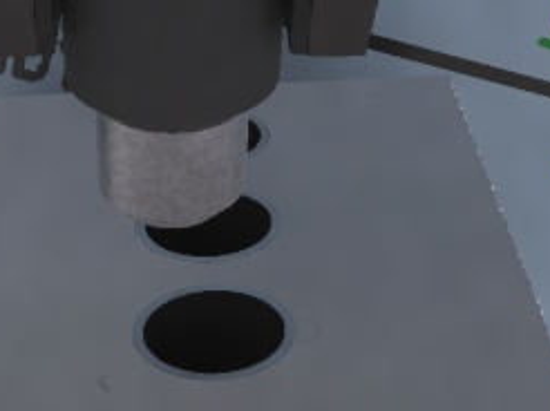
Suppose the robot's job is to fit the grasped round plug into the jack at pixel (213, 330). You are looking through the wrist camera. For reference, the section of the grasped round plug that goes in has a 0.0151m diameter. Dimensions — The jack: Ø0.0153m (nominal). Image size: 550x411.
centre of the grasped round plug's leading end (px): [171, 199]
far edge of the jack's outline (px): [211, 290]
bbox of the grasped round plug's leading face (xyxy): [121, 171, 221, 227]
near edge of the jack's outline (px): [216, 374]
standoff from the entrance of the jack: 12.0 mm
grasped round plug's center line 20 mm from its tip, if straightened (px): [162, 2]
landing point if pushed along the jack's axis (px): [176, 296]
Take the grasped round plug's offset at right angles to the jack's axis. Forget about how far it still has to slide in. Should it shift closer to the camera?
Yes
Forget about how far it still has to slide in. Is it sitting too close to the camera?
No
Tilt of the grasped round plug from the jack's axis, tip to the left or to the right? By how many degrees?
left, 3 degrees
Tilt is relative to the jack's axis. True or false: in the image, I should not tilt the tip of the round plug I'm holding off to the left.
True
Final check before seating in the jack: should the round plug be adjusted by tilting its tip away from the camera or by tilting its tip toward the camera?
It should be adjusted by tilting its tip 3° toward the camera.
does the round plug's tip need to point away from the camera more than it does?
no
